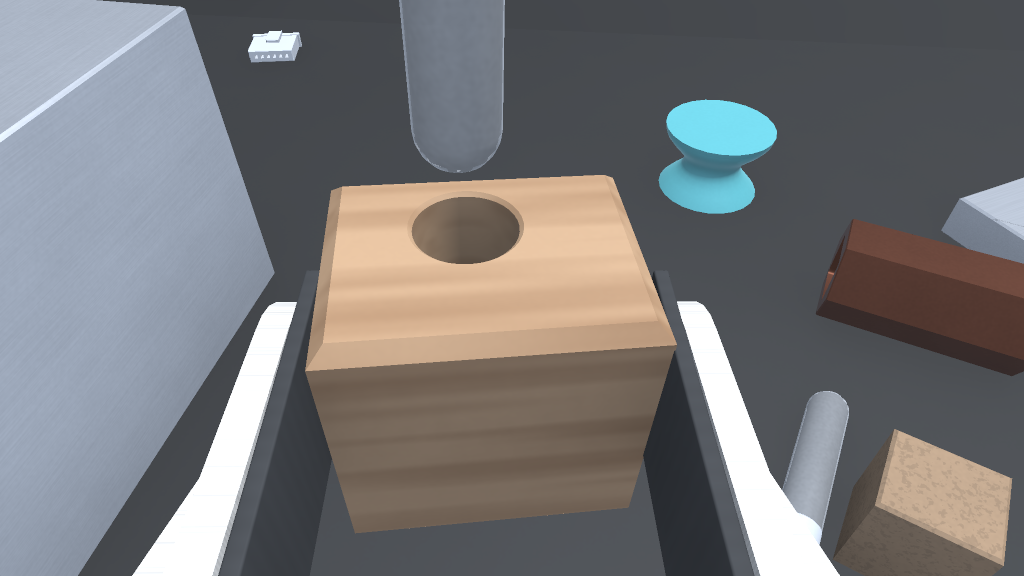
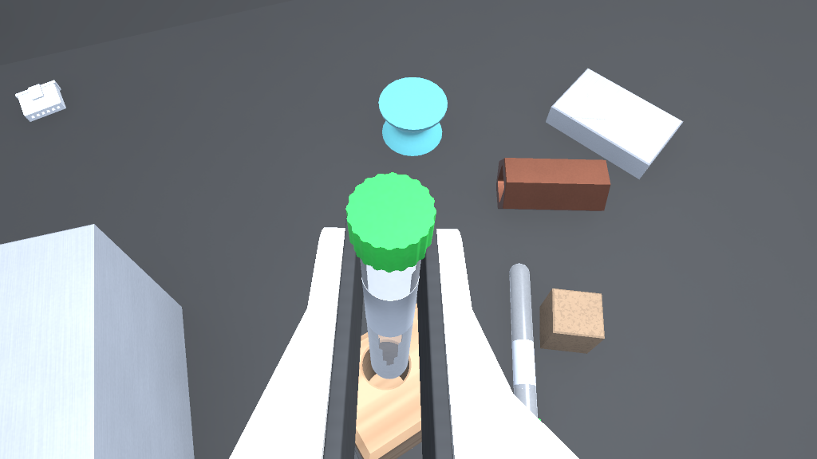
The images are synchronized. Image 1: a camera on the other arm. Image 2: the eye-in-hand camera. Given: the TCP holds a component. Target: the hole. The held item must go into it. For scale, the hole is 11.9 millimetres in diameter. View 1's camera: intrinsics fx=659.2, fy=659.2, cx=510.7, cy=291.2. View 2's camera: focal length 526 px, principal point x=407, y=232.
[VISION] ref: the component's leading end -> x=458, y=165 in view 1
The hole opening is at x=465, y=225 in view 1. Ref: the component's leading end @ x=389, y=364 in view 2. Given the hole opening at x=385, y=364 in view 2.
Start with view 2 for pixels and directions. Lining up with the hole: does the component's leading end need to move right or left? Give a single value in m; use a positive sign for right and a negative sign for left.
-0.0009

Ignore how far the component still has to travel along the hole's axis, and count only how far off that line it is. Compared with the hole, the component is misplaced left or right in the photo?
Right

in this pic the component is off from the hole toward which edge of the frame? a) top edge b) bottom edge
b

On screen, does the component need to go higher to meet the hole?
Yes
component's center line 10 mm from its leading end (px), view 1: x=454, y=66
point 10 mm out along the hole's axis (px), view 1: x=463, y=146
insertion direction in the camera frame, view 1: [-0.02, 0.72, 0.70]
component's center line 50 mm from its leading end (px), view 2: x=390, y=278
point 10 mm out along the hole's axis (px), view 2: x=385, y=353
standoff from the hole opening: 0.0096 m
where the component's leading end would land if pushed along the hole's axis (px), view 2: x=389, y=374
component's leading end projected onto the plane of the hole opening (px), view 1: x=461, y=241
